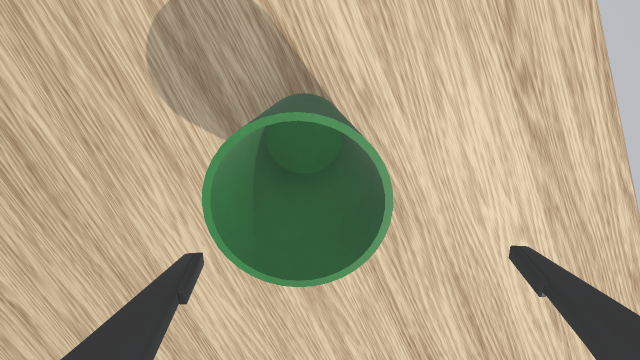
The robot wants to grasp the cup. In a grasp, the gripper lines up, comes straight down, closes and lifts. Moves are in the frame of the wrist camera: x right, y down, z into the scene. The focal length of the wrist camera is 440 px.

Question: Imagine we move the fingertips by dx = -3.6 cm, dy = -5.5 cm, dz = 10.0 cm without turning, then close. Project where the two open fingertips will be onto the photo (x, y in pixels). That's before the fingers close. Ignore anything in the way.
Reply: (184, 114) and (351, 110)

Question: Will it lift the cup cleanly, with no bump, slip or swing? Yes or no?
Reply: No

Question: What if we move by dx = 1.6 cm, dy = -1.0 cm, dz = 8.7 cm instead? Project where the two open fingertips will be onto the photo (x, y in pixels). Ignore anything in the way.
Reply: (286, 204) and (465, 200)
